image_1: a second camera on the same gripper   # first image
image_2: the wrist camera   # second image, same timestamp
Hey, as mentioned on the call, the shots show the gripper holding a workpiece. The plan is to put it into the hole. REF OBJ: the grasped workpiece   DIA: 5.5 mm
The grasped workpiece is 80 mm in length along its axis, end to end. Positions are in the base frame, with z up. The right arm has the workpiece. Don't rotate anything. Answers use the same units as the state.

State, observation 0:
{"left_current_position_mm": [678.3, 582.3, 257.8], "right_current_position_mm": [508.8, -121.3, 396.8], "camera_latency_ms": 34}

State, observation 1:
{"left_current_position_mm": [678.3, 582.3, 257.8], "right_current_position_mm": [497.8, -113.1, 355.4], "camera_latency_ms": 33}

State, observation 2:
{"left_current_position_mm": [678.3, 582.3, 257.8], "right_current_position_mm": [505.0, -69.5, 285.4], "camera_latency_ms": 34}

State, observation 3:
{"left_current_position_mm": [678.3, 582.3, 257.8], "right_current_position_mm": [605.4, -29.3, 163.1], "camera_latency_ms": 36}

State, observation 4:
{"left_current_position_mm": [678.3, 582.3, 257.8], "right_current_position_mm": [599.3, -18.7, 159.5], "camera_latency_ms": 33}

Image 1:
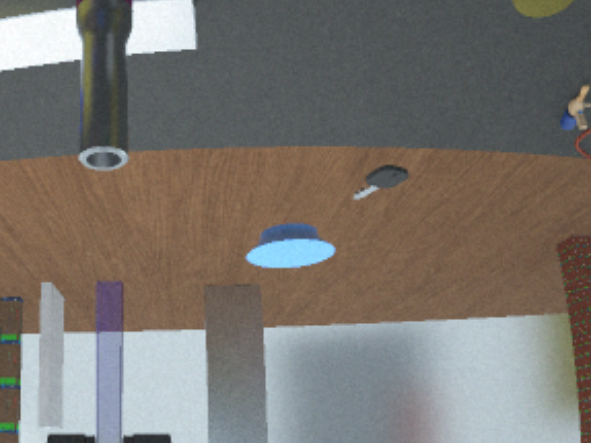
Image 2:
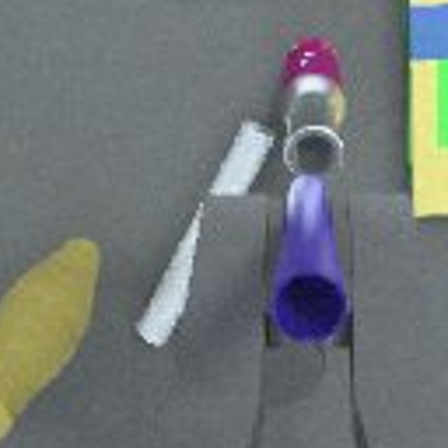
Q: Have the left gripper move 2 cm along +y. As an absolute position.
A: [678.3, 602.3, 257.8]
